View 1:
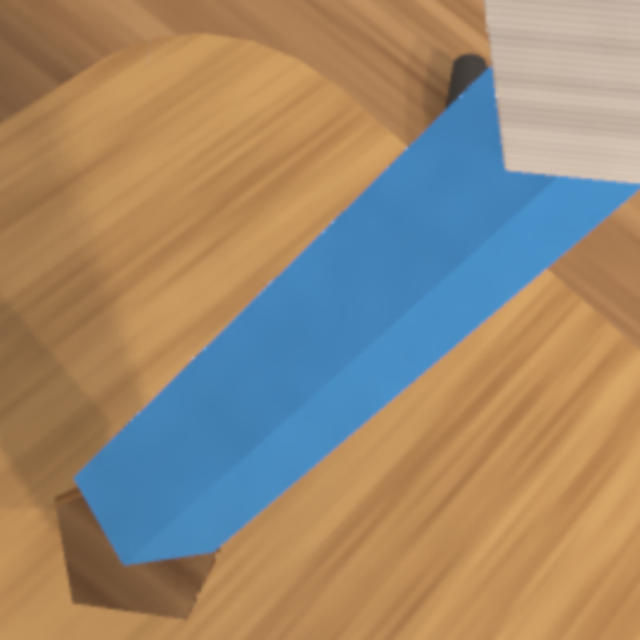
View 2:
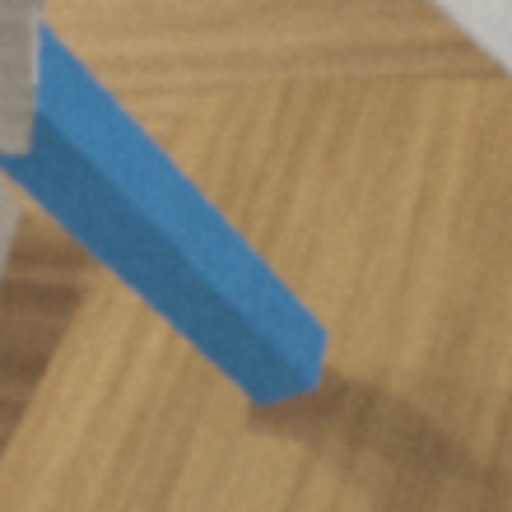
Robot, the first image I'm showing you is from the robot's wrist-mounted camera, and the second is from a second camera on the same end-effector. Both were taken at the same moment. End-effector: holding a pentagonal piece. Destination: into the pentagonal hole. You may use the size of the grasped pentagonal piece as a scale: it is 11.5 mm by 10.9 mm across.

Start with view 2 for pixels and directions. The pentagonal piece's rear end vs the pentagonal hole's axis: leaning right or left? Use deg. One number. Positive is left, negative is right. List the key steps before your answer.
Tip at (285, 361)
30 mm back along its center line: (151, 227)
If it were straight, that would be at (203, 200)
The difference has a component of 59.1 px left
At about 10.29 px/mm, that's 59.1 / 10.29 = 5.7 mm
Its rear end leans asin(5.7 / 30) = 11° that way, so its tip points right
=> +11
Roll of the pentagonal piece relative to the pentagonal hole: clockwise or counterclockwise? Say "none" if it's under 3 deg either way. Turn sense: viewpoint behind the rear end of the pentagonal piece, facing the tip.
Counterclockwise
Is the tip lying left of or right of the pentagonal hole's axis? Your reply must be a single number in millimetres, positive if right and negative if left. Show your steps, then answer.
Tip at (285, 361), pentagonal hole at (292, 396)
Gap along the axis ≈ 7.2 mm
Pushed straight in, it lands at (300, 391)
Its miss has a component of 8.7 px right
Scale that way ≈ 8.36 px/mm
Offset = 8.7 / 8.36 = 1.0 mm
=> +1.0
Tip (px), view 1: (153, 493)
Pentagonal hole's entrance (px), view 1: (141, 538)
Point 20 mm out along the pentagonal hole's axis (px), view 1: (221, 403)
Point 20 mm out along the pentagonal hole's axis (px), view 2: (246, 305)
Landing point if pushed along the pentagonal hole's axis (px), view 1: (126, 539)
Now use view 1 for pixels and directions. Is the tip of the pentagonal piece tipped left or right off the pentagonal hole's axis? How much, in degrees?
11 deg left
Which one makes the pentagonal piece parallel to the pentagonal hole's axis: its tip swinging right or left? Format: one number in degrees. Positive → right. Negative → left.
+11
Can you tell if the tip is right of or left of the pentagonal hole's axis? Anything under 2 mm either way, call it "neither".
neither
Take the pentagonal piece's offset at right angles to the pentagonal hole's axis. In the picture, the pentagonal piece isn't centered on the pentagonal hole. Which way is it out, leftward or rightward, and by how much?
Leftward, 0.9 mm
